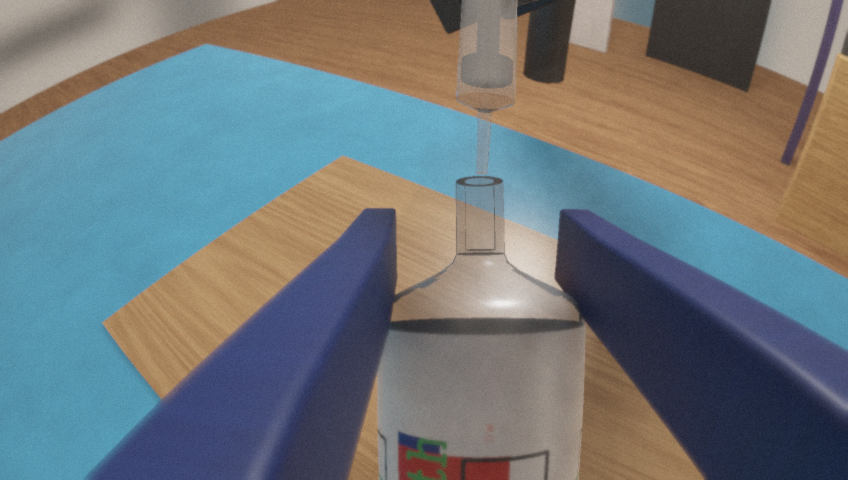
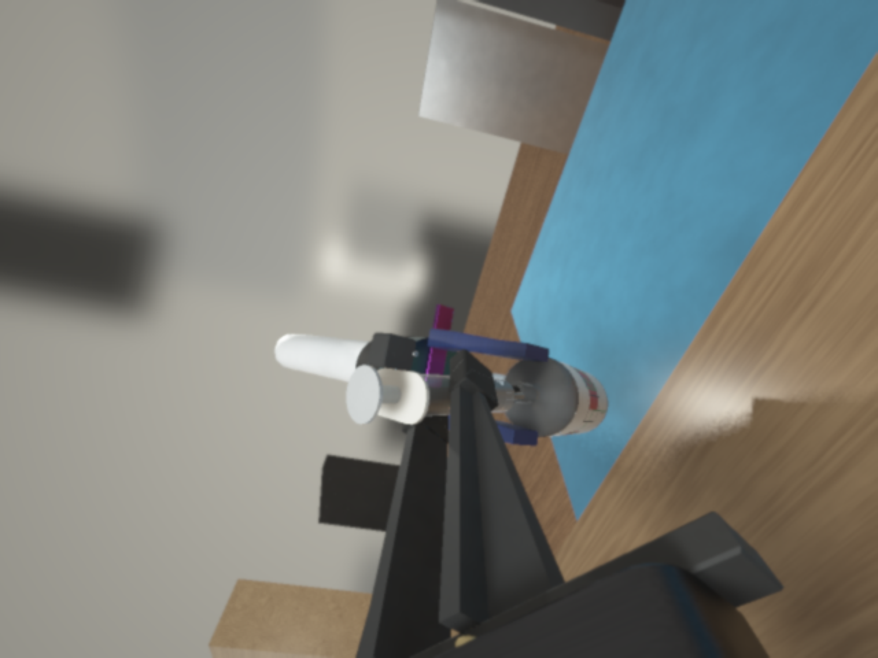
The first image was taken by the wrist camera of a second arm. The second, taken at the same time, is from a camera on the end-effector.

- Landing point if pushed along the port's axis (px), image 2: [525, 396]
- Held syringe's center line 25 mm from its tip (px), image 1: [486, 88]
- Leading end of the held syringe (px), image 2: [522, 396]
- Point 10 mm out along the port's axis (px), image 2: [506, 390]
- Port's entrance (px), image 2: [514, 391]
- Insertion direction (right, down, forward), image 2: [0.58, 0.21, 0.79]
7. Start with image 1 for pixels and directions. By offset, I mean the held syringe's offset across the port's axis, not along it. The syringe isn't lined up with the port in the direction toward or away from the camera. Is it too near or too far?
Too far
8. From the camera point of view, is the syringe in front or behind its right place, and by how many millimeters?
Behind, 7 mm
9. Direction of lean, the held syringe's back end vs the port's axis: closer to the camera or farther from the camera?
Closer
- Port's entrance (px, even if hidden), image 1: [479, 181]
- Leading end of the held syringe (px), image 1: [481, 173]
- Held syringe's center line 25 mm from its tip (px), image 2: [496, 395]
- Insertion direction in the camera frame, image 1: [0.00, 0.99, -0.10]
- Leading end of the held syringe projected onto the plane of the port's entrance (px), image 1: [481, 187]
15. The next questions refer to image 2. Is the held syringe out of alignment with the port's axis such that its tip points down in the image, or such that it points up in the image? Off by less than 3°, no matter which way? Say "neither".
Up
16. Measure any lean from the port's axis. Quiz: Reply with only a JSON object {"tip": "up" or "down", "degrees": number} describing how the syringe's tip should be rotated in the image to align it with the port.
{"tip": "down", "degrees": 4}
